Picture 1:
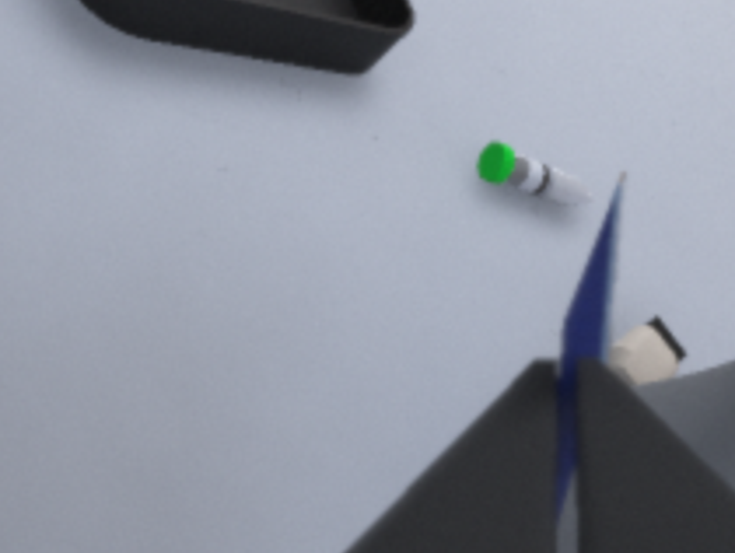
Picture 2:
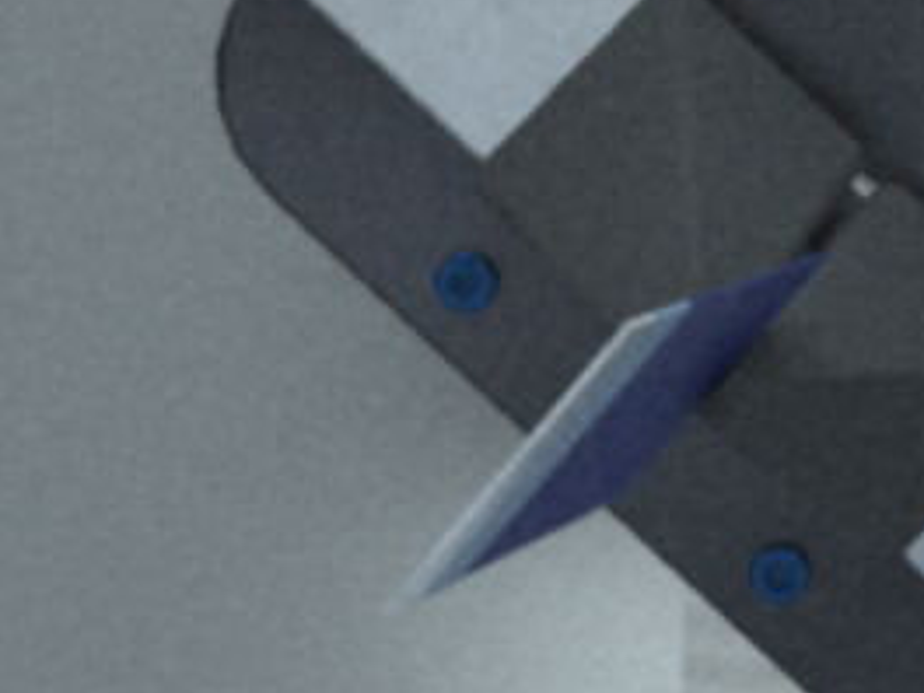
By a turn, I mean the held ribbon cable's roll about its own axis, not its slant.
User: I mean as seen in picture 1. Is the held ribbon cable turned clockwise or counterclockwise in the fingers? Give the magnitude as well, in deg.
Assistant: 4° clockwise
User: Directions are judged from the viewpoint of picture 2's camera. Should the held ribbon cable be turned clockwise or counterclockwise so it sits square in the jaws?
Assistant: Clockwise
